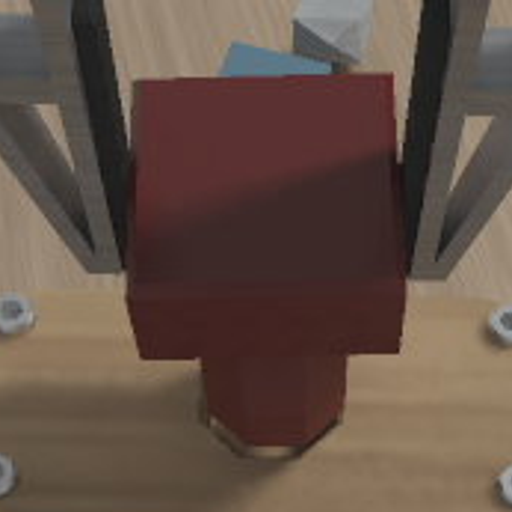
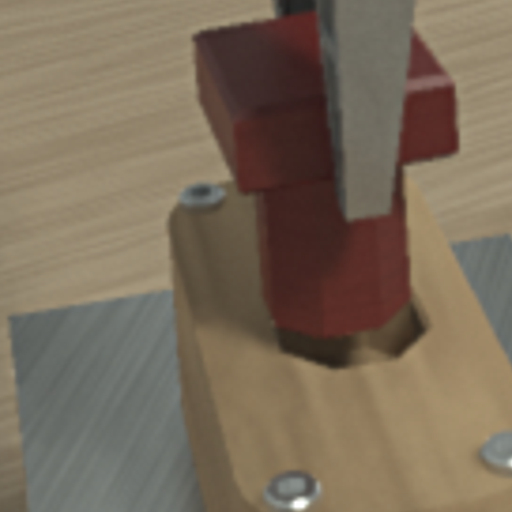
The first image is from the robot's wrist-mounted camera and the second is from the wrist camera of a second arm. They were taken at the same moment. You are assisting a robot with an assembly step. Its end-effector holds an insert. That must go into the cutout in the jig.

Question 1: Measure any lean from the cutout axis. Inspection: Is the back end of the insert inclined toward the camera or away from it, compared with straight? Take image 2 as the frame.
The back end is inclined 2° away from the camera.
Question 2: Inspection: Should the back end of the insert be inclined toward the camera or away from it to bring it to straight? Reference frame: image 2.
The back end should be inclined 2° toward the camera.
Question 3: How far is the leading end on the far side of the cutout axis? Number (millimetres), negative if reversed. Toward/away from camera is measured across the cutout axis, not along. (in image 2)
-1.0
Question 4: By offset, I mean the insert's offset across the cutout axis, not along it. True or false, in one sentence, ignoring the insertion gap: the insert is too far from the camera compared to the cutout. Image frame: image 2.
False, it is not too far from the camera.
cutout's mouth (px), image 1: (271, 395)
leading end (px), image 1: (276, 388)
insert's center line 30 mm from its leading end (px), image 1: (265, 205)
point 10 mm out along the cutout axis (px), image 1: (270, 346)
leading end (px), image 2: (337, 300)
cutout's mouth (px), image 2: (350, 322)
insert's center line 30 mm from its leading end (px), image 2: (320, 79)
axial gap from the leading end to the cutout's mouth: 3.9 mm
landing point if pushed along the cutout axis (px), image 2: (338, 327)
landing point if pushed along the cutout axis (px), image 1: (276, 406)
